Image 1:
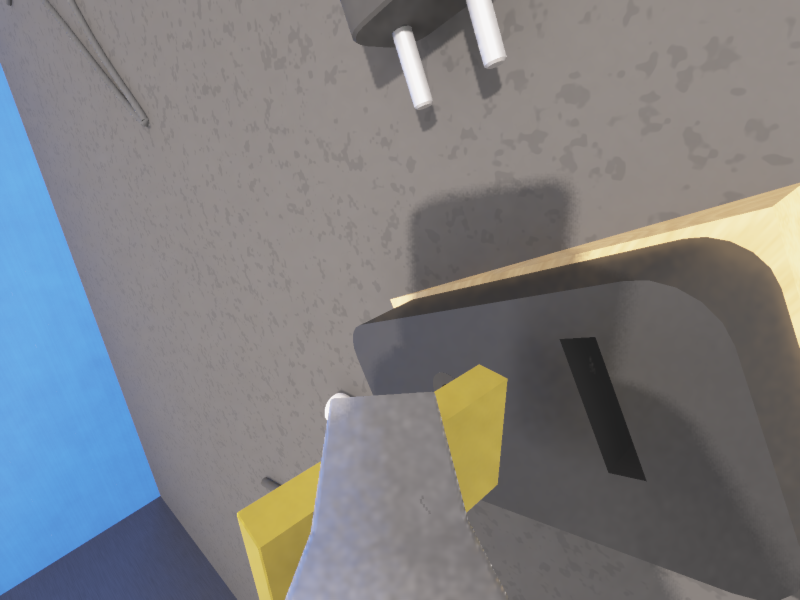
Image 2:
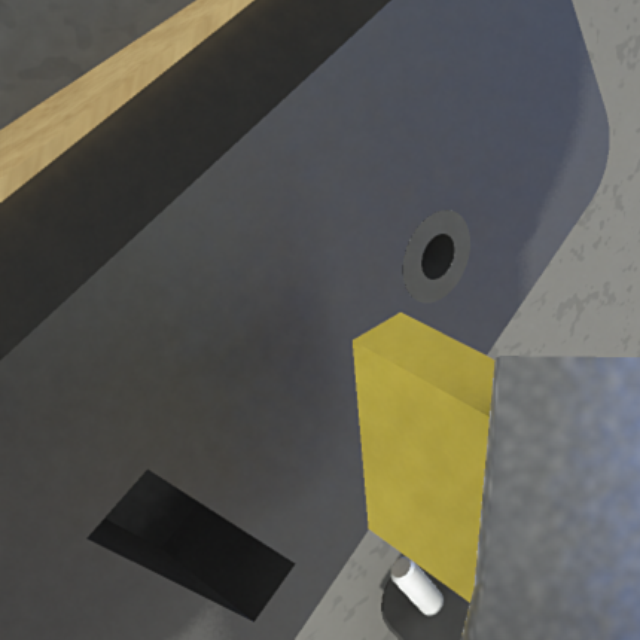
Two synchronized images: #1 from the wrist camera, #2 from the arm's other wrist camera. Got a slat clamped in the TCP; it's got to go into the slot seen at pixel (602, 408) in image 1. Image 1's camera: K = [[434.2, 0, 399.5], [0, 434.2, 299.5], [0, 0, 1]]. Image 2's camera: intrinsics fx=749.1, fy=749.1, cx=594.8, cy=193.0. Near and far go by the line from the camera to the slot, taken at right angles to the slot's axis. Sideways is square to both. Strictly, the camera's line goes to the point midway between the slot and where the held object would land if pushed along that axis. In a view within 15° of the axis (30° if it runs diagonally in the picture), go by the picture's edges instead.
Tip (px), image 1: (489,426)
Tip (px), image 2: (382,423)
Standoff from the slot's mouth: 8.7 mm

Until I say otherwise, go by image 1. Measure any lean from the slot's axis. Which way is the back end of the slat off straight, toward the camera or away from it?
Toward the camera, by 4°.

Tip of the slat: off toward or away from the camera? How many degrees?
Away, 4°
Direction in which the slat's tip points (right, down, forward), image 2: [-0.83, -0.28, 0.48]

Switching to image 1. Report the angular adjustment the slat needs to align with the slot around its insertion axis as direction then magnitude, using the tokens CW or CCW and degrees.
CCW 27

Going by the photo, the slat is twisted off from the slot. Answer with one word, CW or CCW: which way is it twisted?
CW
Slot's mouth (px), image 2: (206,552)

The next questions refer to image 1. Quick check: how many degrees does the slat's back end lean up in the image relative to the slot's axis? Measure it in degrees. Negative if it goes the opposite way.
+1

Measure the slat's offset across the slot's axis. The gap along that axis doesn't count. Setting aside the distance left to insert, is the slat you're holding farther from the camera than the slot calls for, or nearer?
Farther

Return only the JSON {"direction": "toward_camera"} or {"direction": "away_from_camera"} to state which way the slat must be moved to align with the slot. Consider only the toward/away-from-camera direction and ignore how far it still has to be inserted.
{"direction": "toward_camera"}
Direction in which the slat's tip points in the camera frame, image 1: [0.75, -0.30, 0.59]
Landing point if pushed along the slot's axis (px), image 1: (518,402)
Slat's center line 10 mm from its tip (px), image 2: (454,468)
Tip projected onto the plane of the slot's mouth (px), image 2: (326,395)
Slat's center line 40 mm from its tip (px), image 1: (298,571)
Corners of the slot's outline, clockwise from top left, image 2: (147,468), (295,563), (254,622), (86,538)
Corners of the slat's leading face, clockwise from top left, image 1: (479,363), (508,378), (498,483), (473,466)
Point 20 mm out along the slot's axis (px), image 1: (528,482)
